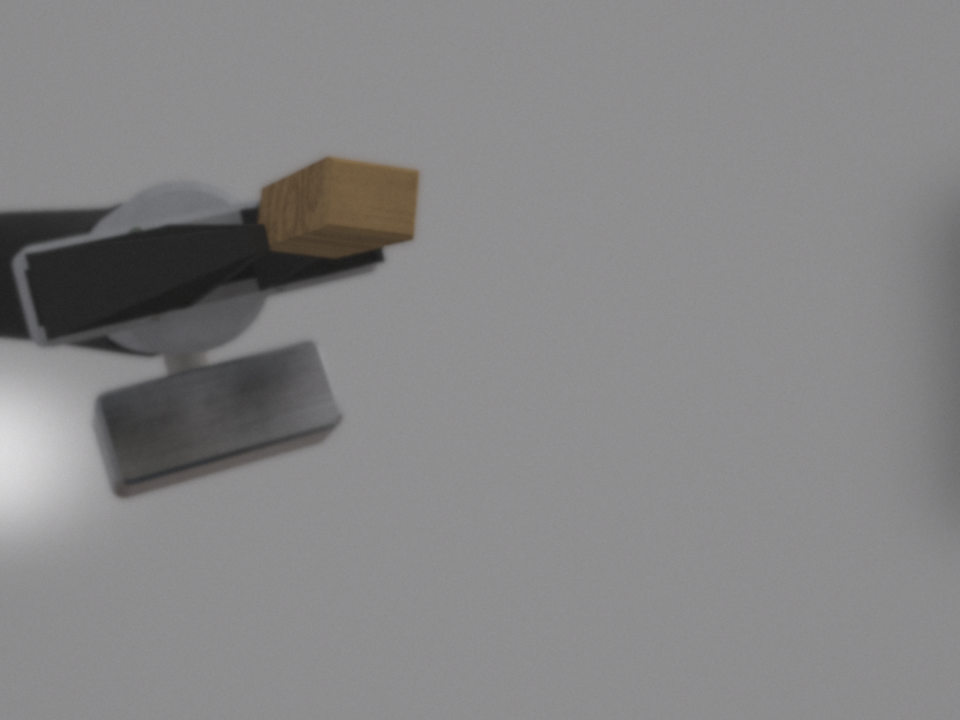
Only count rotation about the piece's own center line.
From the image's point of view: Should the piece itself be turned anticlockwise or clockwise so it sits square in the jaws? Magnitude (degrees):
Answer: 19 degrees anticlockwise

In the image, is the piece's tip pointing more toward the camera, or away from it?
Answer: toward
